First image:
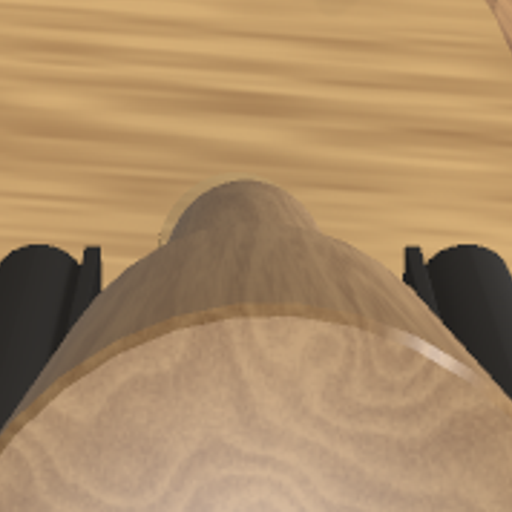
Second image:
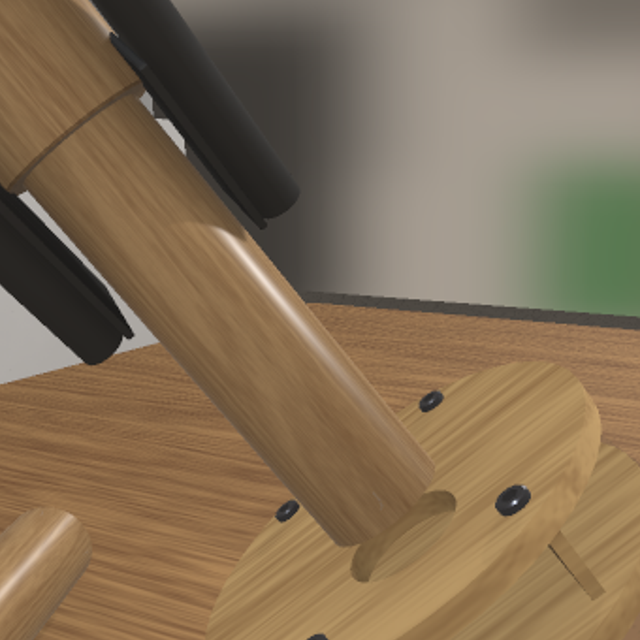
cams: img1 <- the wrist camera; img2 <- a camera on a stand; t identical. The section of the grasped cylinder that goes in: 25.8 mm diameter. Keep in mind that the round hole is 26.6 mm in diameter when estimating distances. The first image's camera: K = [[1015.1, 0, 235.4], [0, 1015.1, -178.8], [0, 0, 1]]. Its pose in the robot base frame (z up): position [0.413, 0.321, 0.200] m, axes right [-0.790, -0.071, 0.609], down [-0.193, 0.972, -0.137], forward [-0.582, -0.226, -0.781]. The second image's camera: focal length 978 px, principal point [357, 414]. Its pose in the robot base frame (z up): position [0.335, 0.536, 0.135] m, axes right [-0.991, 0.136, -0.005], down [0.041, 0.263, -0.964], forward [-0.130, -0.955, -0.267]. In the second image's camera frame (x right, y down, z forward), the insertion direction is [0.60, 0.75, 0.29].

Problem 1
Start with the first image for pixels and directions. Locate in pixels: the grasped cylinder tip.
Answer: [246, 265]
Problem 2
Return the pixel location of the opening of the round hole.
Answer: [236, 256]
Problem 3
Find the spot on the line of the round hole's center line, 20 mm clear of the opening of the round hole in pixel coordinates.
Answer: [239, 282]
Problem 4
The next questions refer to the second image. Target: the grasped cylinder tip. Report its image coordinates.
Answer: [383, 501]
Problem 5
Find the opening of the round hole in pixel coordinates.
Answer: [402, 535]
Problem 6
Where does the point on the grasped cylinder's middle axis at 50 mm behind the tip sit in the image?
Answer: [223, 310]
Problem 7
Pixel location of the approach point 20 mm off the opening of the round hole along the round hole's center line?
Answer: [343, 463]
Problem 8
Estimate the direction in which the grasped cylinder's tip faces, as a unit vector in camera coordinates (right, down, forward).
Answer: [0.61, 0.74, 0.26]
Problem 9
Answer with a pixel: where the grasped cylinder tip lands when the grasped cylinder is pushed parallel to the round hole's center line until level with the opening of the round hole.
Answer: [407, 530]
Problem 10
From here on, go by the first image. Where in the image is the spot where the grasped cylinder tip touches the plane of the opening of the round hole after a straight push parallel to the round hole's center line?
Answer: [244, 255]
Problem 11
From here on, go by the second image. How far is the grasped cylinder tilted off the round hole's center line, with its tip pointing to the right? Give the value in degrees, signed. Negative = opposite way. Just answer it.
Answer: 1
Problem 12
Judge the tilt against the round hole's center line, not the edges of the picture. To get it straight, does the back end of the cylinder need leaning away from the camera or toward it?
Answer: Toward the camera
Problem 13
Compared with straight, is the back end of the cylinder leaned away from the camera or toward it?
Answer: Away from the camera
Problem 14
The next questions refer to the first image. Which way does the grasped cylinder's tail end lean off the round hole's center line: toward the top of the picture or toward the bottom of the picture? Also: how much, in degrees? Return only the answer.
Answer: up, 2°
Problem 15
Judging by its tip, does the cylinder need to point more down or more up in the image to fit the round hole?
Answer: up
